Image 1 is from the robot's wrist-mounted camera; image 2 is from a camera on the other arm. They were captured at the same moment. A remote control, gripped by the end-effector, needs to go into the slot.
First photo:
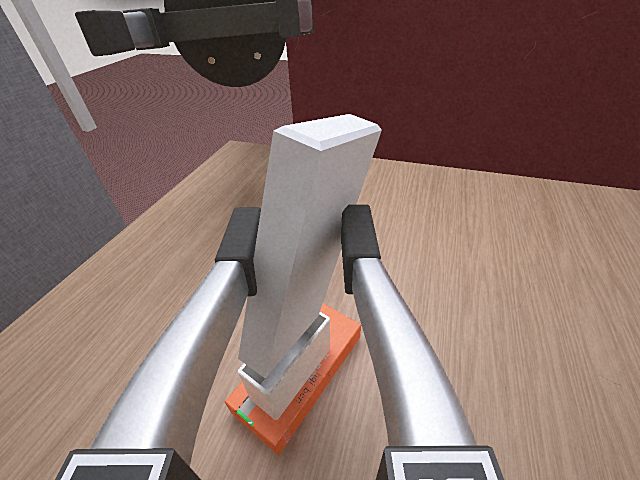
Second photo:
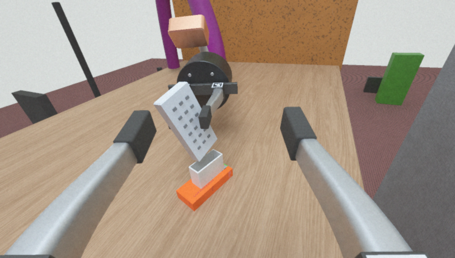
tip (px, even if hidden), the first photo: [281, 337]
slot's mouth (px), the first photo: [286, 342]
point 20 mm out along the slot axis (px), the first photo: [281, 318]
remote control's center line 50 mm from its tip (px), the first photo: [306, 244]
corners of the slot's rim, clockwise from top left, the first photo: [301, 304], [326, 318], [267, 390], [241, 370]
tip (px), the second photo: [205, 149]
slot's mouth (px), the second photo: [206, 160]
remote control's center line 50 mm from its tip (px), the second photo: [188, 121]
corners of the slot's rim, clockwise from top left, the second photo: [189, 166], [213, 149], [221, 153], [197, 172]
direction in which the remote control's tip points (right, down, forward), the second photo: [0.34, 0.73, 0.60]
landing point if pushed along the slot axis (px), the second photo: [206, 157]
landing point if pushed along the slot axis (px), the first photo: [285, 353]

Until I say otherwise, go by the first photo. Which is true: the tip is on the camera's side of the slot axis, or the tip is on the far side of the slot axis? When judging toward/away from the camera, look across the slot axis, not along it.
camera's side

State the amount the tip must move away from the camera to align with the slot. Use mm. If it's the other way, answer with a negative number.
5.1

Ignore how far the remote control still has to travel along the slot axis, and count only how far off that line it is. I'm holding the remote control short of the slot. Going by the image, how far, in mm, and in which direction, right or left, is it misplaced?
1.6 mm, left

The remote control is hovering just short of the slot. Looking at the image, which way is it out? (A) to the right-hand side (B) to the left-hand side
B

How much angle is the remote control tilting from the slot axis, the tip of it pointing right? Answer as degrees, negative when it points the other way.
-17.0

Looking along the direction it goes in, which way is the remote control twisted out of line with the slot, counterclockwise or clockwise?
It's twisted 5.1° counterclockwise out of line.

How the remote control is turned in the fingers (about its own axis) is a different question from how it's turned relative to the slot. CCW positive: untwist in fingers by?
+29.6°

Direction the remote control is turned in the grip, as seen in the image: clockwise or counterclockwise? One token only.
clockwise

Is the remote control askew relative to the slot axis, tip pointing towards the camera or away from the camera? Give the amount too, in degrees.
towards, 4.1 deg
